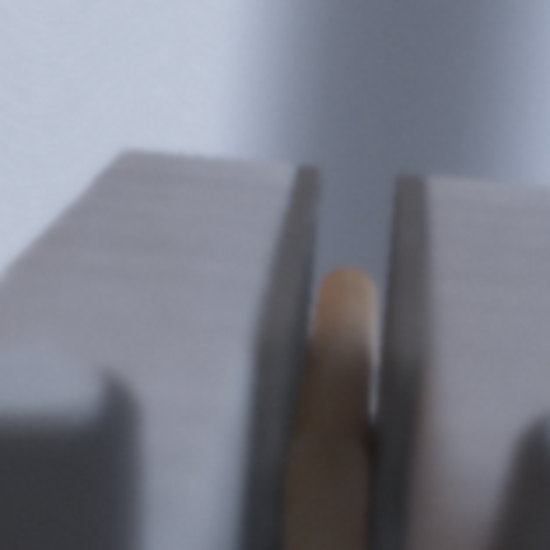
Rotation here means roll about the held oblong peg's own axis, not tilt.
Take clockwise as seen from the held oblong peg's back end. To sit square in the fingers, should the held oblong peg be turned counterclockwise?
no
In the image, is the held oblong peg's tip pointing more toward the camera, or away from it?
away
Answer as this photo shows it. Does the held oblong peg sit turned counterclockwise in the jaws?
yes
